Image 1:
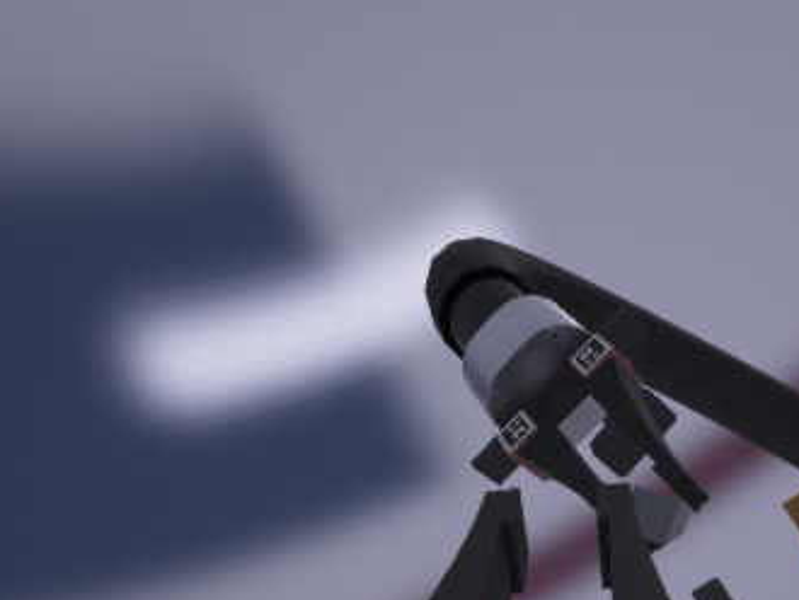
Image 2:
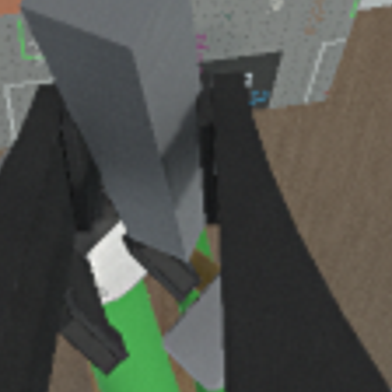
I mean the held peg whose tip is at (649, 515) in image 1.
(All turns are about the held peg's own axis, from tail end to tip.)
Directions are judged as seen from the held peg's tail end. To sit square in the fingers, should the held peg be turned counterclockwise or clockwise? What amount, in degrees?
counterclockwise, 26.5°

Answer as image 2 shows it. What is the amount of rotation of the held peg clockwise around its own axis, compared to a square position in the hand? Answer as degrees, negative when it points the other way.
26.5

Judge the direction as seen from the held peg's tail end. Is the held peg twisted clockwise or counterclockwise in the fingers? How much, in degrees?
clockwise, 26.5°

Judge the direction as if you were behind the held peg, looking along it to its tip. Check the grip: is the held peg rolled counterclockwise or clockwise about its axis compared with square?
clockwise
